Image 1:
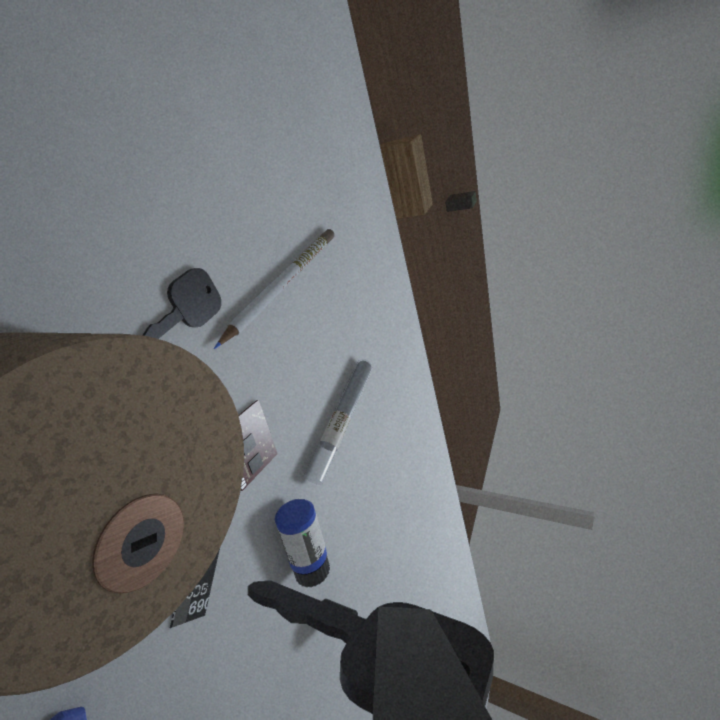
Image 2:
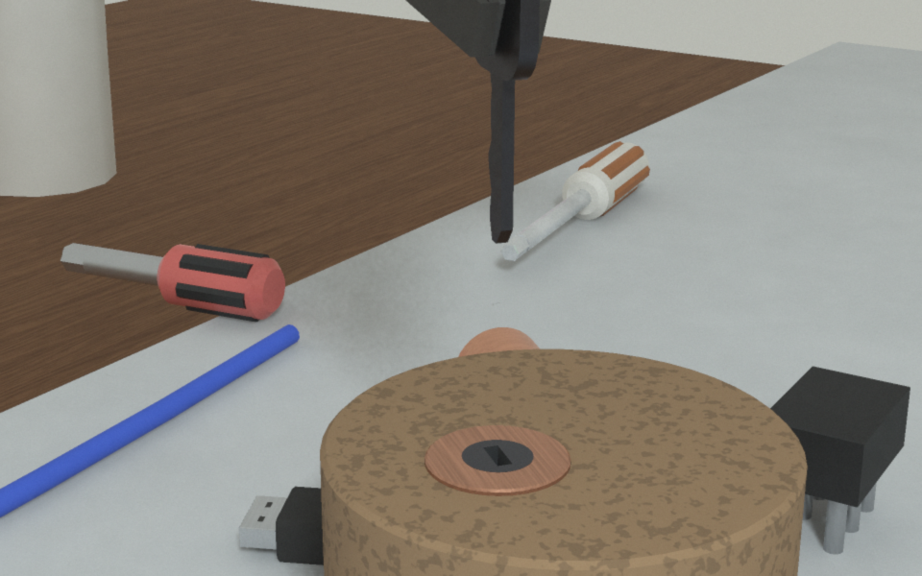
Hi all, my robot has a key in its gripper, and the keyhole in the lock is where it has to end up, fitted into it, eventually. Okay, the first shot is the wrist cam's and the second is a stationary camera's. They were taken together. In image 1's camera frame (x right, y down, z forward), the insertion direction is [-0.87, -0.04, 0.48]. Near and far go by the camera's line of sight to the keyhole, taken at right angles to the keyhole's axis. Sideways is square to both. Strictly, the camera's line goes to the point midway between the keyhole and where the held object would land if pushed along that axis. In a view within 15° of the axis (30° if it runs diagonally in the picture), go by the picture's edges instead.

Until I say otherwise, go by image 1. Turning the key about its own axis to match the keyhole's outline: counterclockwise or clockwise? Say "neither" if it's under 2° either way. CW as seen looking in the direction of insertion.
neither

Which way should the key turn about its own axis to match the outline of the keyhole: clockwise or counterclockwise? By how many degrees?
0.0°

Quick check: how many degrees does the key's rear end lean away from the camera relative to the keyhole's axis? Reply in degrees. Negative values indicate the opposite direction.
0.0
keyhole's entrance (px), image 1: (144, 542)
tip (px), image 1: (250, 588)
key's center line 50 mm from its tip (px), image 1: (465, 680)
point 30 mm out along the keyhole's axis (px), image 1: (218, 574)
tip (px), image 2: (499, 241)
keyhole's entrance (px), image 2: (497, 455)
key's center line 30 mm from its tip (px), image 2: (501, 66)
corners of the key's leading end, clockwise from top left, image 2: (491, 240), (503, 238), (507, 242), (495, 243)
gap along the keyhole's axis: 41 mm
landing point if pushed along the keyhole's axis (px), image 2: (497, 455)
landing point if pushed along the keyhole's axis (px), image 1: (144, 542)

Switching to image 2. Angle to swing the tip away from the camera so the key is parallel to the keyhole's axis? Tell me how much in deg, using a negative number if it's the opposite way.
0.0
